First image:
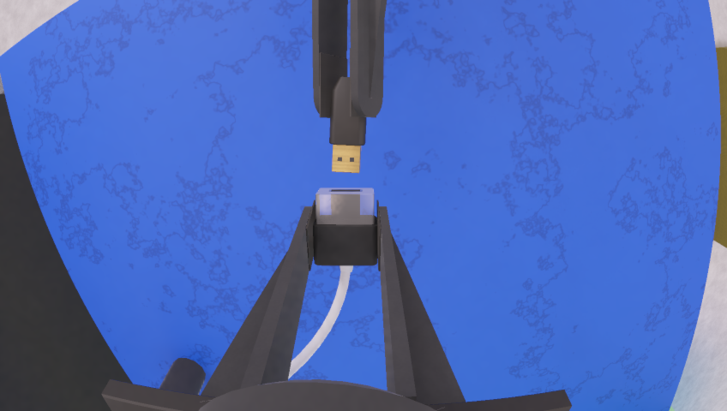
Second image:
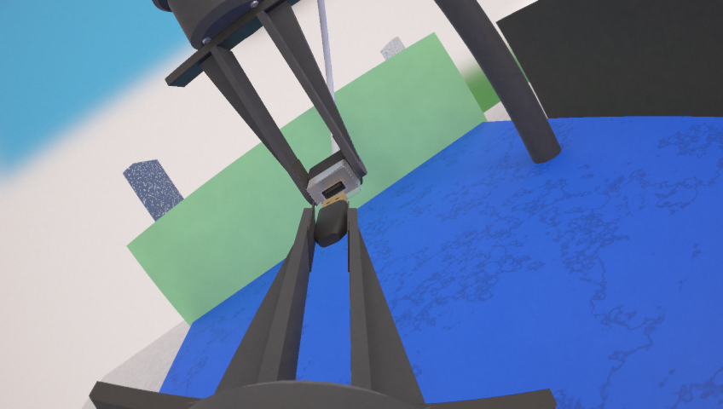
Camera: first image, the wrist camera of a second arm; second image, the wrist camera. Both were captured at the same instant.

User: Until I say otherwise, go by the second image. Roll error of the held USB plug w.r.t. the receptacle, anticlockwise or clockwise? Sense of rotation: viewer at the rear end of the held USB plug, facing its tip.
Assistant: Clockwise
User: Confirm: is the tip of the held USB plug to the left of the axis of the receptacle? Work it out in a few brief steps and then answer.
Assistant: Tip at [335, 199], receptacle at [333, 190]
Gap along the axis ≈ 7.9 mm
Pushed straight in, it lands at [336, 193]
Its miss has a component of 2.6 px to the right
Scale that way ≈ 1.88 px/mm
Offset = 2.6 / 1.88 = 1.4 mm
So: No
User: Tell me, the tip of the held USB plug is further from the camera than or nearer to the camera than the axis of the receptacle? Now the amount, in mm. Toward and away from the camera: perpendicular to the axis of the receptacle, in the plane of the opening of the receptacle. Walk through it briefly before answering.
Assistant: The second image: tip at [335, 199], receptacle at [333, 190]
The first image: tip at [346, 171], receptacle at [345, 190]
Let g be the gap along the axis, d the offset away from the second image's camera, and s the offset to the right in the second image
s ≈ 1.4 mm
In the second image it looks 4.7 mm out along the axis: 0.37 g + 0.93 d - 0.01 s = 4.7
In the first image it looks 8.2 mm out along the axis: 0.99 g + 0.12 d + 0.1 s = 8.2
Solving: g = 7.9 mm, d = 1.9 mm
So: 1.9 mm further
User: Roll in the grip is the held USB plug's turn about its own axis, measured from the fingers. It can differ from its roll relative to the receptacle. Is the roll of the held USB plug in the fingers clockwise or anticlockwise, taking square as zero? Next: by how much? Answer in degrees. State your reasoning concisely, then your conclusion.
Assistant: Across its tip, its midline runs from [325, 204] to [345, 194]
Square in the fingers, that would run from [323, 199] to [347, 199]
So it's rolled about 27° anticlockwise
So: 27° anticlockwise
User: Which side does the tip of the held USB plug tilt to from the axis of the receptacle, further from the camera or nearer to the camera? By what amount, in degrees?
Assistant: 2° nearer
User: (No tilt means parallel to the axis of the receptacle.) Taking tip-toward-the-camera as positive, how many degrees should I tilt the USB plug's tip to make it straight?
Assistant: -2 degrees
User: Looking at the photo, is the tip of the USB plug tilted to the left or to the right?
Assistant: To the right.
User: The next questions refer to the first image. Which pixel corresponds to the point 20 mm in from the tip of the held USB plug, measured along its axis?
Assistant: [348, 126]
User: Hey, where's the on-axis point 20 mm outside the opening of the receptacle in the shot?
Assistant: [345, 144]
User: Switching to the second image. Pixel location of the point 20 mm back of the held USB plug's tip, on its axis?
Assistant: [332, 217]
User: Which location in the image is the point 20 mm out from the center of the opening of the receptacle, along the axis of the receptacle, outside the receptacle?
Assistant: [332, 205]
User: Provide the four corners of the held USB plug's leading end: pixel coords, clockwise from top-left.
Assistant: [323, 200], [343, 191], [347, 198], [327, 207]
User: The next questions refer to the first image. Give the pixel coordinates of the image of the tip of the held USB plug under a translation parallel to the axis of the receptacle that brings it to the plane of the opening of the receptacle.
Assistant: [346, 189]
